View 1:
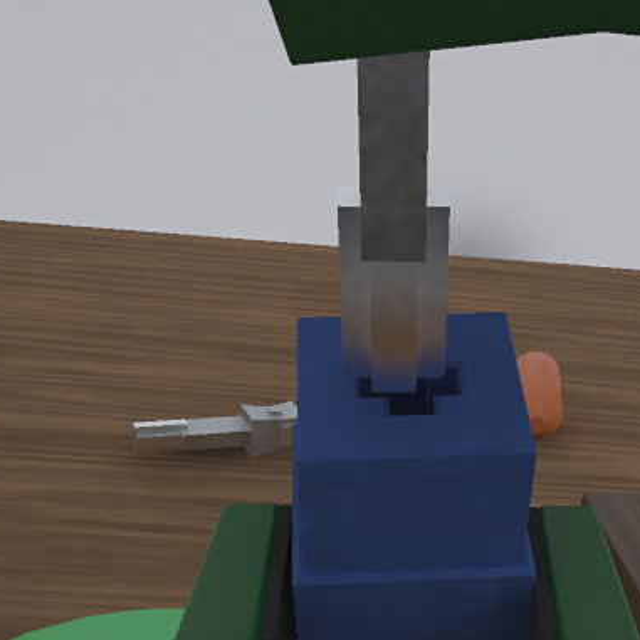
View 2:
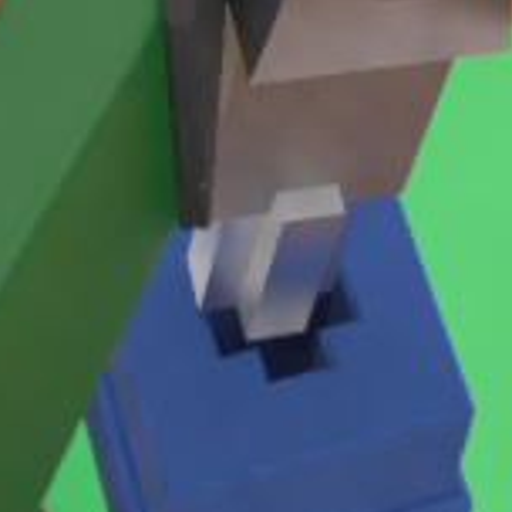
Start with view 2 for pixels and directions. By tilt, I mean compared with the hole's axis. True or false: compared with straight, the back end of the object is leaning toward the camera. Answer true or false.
false
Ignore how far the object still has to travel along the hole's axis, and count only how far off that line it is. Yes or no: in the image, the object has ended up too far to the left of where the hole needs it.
Yes
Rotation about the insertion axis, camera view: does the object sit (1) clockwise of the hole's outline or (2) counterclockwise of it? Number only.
1
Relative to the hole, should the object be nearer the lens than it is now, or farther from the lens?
Nearer
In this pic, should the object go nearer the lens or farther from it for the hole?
Nearer
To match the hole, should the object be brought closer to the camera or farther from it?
Closer
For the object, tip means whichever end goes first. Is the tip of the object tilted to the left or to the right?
The tip is tilted to the left.
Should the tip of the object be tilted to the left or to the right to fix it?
The tip should be tilted to the right.
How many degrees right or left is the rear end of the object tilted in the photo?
6° right.
